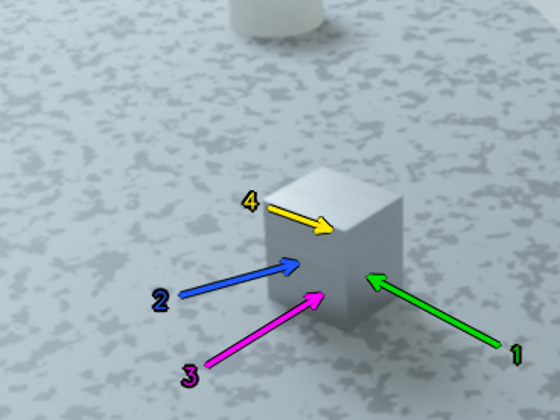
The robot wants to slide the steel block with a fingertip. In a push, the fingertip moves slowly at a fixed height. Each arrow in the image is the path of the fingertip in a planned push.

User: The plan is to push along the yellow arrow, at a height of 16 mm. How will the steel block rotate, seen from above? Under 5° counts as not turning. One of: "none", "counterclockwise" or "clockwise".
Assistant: clockwise

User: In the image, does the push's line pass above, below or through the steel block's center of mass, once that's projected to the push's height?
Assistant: Above it

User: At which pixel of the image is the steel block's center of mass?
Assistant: (334, 248)

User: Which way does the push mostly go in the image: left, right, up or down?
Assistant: right
